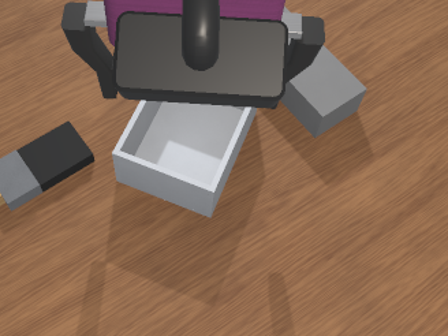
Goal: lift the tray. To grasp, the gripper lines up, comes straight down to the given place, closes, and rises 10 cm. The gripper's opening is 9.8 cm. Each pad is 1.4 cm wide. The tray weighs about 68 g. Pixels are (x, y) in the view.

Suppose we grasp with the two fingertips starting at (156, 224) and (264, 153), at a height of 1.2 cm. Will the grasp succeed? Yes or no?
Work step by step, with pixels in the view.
Way in: clear.
The fingers overlap it by 3.1 cm from their tips.
They meet a corner or a slope.
That's too steep for friction to hold.
Answer: No
